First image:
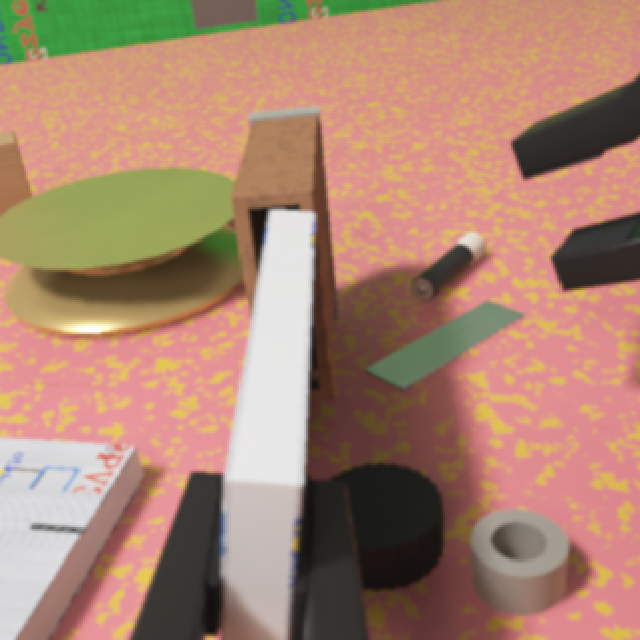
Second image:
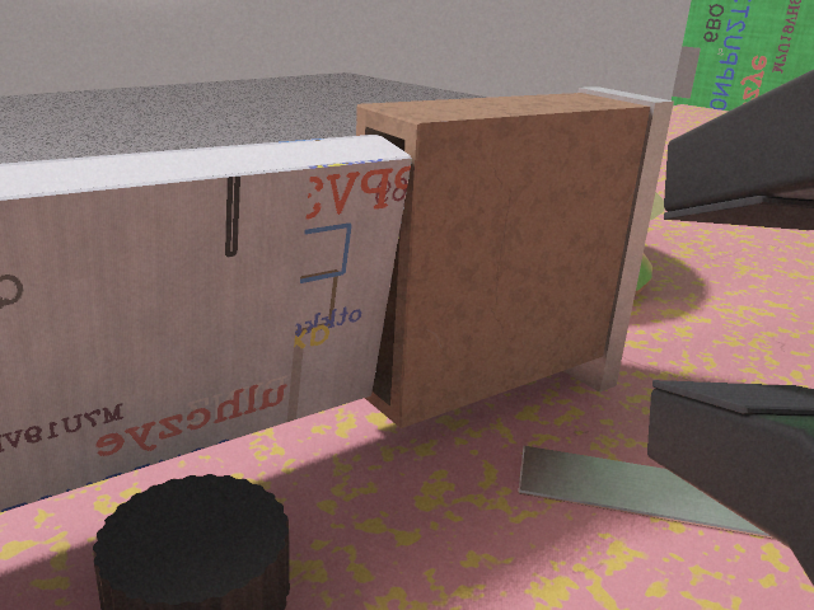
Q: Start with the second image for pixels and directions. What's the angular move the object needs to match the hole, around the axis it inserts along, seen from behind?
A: 10 degrees counterclockwise

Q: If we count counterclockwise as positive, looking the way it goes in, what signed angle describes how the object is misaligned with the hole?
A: -10°
